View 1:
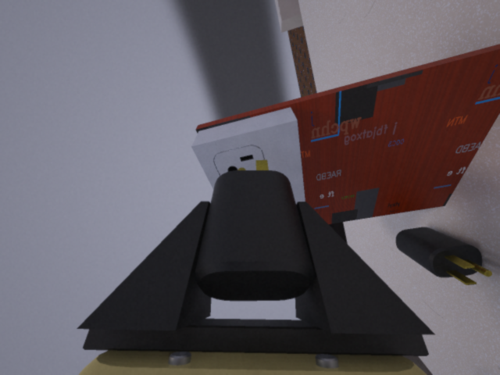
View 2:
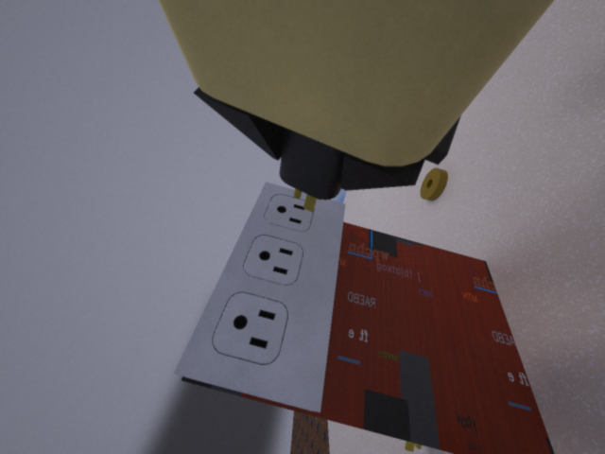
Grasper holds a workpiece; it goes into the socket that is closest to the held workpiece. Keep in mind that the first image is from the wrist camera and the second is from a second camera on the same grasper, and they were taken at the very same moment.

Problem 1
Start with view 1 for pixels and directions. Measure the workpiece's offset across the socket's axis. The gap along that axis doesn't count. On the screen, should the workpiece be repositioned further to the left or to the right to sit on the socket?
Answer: It should be repositioned further to the left.
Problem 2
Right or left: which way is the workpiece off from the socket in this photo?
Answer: It's off to the right.
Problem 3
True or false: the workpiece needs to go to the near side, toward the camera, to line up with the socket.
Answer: False
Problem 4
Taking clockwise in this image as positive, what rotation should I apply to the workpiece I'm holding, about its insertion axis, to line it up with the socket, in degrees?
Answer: -14°
